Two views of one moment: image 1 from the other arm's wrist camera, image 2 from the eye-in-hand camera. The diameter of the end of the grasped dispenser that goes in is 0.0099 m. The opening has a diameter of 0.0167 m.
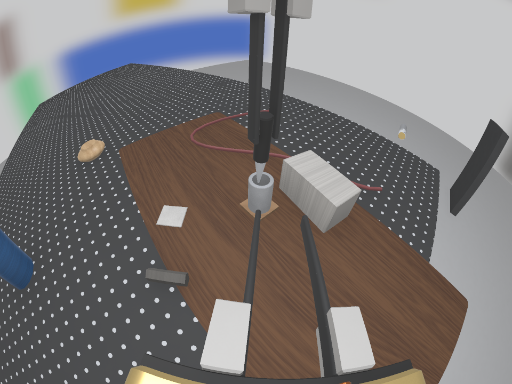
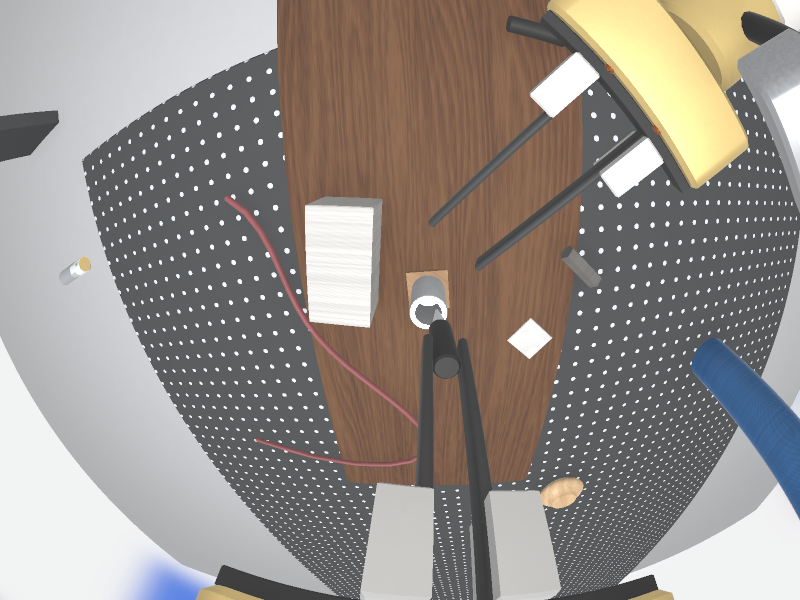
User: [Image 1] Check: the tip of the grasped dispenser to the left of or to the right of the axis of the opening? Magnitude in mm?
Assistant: 2.3 mm left
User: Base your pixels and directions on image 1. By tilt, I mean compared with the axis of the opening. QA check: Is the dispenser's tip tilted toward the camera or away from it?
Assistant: The tip is tilted 5° away from the camera.
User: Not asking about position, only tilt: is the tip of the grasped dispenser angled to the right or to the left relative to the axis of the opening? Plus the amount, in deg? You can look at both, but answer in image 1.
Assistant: 2° left
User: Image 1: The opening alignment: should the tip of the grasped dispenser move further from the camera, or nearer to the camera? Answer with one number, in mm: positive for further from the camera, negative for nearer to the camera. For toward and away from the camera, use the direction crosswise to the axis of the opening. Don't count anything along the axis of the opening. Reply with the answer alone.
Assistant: 5.1
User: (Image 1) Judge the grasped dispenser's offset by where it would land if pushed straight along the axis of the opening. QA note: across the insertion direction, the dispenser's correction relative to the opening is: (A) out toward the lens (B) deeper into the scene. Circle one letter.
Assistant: B
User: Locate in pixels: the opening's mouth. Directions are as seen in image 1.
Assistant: [261, 179]
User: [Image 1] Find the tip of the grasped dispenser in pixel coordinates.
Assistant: [258, 182]
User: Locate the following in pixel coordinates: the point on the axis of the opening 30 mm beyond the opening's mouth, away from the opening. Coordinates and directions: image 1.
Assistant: [263, 152]
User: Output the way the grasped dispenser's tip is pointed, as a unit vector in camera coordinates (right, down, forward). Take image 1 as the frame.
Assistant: [-0.05, 0.64, 0.77]
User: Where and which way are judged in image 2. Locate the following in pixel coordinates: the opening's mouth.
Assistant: [428, 313]
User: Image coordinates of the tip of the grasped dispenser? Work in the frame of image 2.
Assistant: [436, 310]
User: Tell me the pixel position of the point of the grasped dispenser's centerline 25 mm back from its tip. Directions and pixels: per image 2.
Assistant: [439, 327]
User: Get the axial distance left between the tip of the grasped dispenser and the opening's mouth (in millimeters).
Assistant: 1.3
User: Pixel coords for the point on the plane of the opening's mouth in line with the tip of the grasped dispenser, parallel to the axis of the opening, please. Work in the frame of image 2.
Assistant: [436, 309]
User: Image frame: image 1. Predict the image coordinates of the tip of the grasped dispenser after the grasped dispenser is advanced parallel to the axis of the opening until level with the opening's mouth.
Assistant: [258, 183]
